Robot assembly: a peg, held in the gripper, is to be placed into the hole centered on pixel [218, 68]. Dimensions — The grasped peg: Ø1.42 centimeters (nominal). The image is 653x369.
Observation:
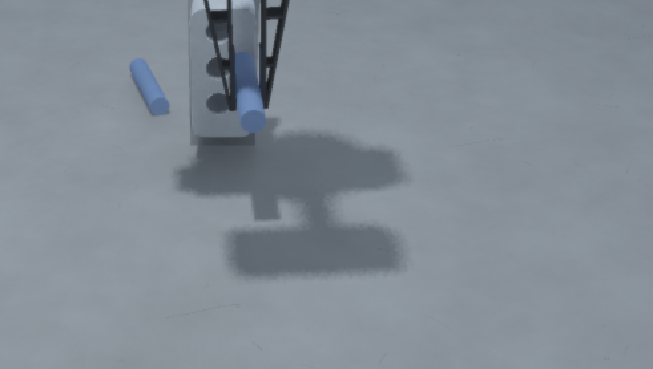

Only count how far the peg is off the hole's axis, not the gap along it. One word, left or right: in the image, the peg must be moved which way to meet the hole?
left
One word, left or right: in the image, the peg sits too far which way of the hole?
right
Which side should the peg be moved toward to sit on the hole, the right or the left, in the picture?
left
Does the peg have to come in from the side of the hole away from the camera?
No
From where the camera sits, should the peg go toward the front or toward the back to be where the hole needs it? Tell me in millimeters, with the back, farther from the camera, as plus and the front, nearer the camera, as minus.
+6.6 mm
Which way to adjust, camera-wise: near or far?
Far.
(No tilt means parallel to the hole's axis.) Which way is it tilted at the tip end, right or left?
left
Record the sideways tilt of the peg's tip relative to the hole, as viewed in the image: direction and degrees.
Left, 5°
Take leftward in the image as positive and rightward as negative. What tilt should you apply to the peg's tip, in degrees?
-5°
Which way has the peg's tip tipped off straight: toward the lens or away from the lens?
Toward the lens, by 3°.
